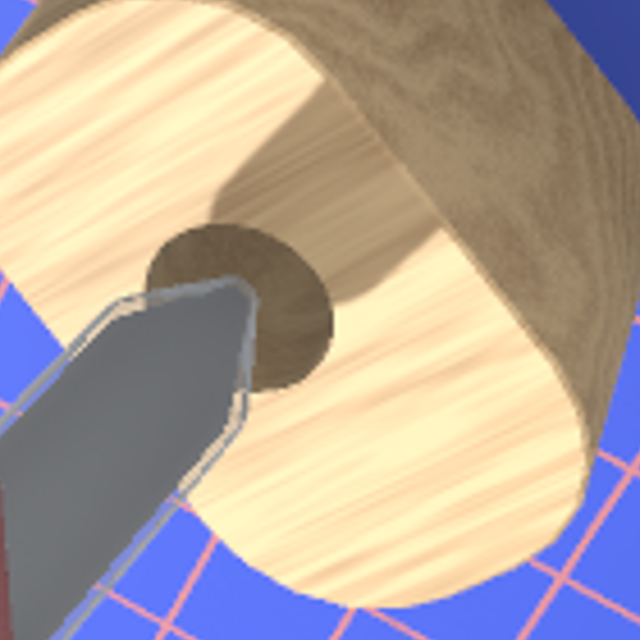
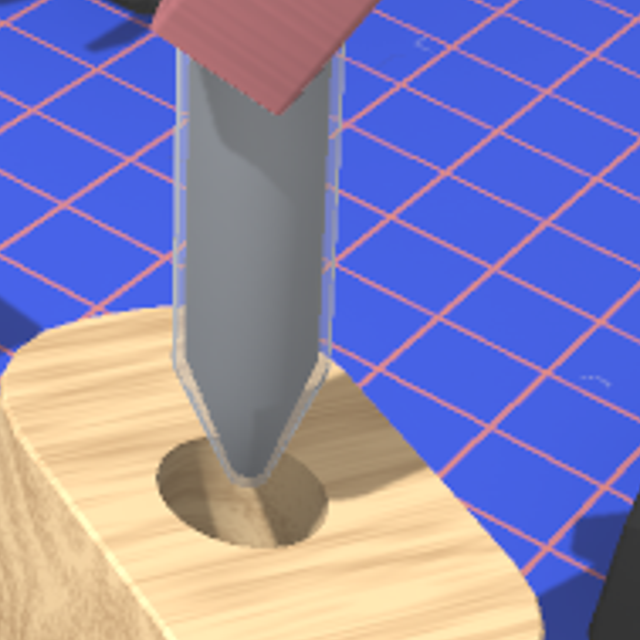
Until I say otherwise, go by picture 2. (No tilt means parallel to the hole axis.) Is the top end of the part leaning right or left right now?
Left
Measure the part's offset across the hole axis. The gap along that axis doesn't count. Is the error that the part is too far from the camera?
Yes
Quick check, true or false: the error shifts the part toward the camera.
False
